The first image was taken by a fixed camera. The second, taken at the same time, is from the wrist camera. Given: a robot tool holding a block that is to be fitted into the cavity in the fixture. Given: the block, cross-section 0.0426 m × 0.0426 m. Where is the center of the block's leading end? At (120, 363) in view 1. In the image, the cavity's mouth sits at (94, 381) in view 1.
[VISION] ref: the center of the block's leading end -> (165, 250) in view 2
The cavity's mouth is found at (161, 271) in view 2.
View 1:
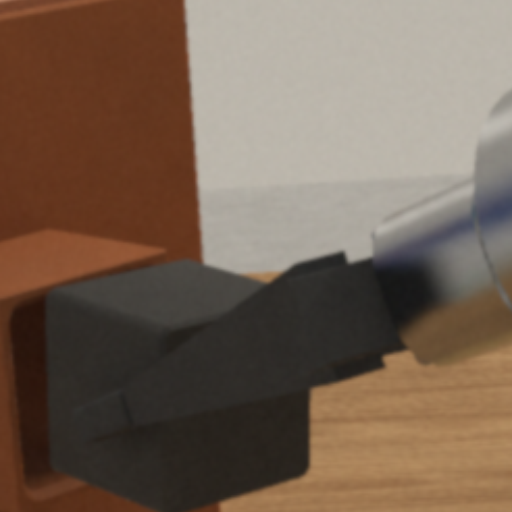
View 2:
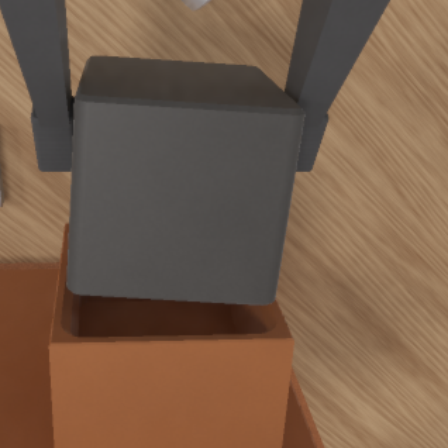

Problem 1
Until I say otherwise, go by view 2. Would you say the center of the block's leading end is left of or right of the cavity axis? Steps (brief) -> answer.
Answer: Leading end at (165, 250), cavity at (161, 271)
Gap along the axis ≈ 9.6 mm
Pushed straight in, it lands at (164, 285)
Its miss has a component of 2.6 px right
Scale that way ≈ 4.12 px/mm
Offset = 2.6 / 4.12 = 0.6 mm
Final answer: Right
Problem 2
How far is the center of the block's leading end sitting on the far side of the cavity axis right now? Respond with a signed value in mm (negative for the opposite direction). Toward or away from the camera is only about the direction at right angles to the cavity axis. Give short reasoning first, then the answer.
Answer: View 2: leading end at (165, 250), cavity at (161, 271)
View 1: leading end at (120, 363), cavity at (94, 381)
Let g be the gap along the axis, d the offset away from view 2's camera, and s the offset to the right in view 2
s ≈ 0.6 mm
In view 2 it looks 4.8 mm out along the axis: 0.83 g + 0.55 d = 4.8
In view 1 it looks -5.3 mm across the axis (down is positive): 0.95 d + 0.31 s = -5.3
Solving: g = 9.6 mm, d = -5.8 mm
Final answer: -5.8
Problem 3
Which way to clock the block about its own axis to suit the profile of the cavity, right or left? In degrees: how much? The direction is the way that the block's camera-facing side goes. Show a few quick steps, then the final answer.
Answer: Across its leading end, its midline runs from (77, 245) to (251, 255)
Matched to the cavity, that would run from (77, 246) to (251, 254)
So it's rolled about 2° left
Final answer: 2° right
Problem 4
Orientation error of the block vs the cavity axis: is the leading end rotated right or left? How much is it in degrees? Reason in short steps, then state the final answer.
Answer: Leading end at (165, 250)
30 mm back along its center line: (176, 128)
If it were straight, that would be at (168, 130)
The difference has a component of 8.7 px right
At about 4.62 px/mm, that's 8.7 / 4.62 = 1.9 mm
Its rear end leans asin(1.9 / 30) = 4° that way, so its leading end points left
Final answer: 4° left
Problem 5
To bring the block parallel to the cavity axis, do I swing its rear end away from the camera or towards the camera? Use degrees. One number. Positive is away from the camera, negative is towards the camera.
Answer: -3
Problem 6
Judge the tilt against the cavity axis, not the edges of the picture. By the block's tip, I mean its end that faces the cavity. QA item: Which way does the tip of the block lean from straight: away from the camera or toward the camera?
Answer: The tip leans 3° toward the camera.
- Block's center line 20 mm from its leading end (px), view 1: (177, 383)
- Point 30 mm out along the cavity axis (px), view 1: (184, 402)
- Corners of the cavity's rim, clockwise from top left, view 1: (13, 311), (156, 269), (169, 446), (30, 495)
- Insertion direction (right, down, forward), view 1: [-0.70, -0.16, 0.69]
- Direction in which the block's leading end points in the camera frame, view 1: [-0.66, -0.23, 0.72]
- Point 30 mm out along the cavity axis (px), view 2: (164, 160)
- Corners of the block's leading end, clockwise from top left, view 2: (83, 208), (236, 217), (272, 305), (70, 294)
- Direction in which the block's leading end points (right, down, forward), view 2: [-0.07, 0.95, 0.29]
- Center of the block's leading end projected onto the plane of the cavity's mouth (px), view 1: (92, 356)
